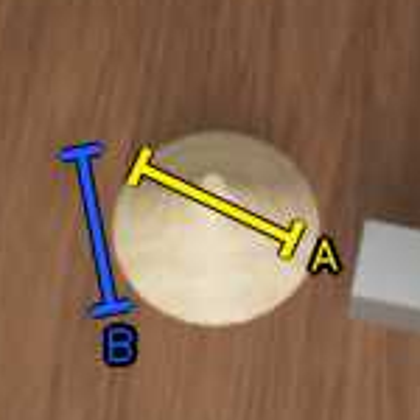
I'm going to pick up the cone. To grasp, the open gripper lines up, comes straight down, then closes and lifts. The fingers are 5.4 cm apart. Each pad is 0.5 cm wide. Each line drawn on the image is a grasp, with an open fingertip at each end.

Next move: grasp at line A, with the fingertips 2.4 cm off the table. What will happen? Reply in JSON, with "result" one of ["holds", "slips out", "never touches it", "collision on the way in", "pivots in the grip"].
{"result": "slips out"}
